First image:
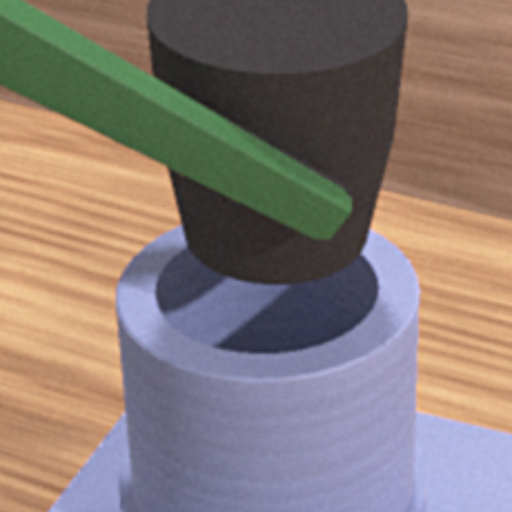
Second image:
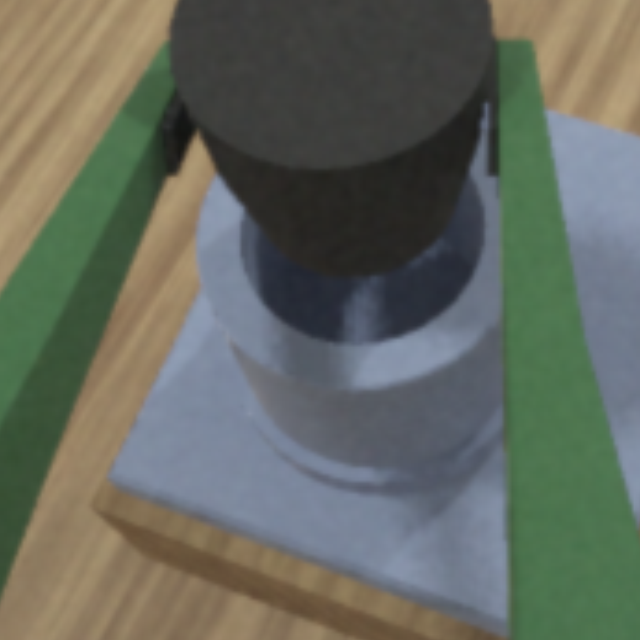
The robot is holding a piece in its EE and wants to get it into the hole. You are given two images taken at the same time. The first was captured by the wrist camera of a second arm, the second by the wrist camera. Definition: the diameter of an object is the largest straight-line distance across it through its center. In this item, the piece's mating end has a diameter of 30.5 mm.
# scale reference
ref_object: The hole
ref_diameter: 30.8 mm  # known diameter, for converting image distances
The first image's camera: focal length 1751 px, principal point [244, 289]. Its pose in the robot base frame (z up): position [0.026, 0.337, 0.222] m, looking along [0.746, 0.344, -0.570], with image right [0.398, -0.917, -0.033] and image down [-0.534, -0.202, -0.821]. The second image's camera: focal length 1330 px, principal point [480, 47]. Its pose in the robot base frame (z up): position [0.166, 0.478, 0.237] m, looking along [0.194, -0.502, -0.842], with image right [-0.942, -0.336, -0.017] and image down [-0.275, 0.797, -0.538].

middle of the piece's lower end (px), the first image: [276, 231]
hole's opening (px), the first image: [266, 286]
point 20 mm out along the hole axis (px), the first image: [262, 161]
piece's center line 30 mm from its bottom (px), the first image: [277, 31]
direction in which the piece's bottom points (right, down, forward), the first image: [0.01, 0.81, 0.59]
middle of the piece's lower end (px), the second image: [356, 184]
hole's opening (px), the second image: [362, 227]
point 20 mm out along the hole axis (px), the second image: [346, 152]
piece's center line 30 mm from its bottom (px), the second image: [334, 43]
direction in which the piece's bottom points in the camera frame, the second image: [0.00, 0.56, 0.83]
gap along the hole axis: 9.1 mm
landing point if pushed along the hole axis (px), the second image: [363, 216]
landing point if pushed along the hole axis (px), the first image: [277, 287]

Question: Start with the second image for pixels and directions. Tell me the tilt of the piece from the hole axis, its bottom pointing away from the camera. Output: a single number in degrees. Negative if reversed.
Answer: -1.3

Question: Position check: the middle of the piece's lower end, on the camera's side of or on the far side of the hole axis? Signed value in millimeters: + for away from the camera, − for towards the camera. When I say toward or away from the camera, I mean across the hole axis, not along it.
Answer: 1.4

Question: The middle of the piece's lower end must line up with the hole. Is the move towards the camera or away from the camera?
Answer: towards

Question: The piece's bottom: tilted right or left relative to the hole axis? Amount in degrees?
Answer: left, 1.3°
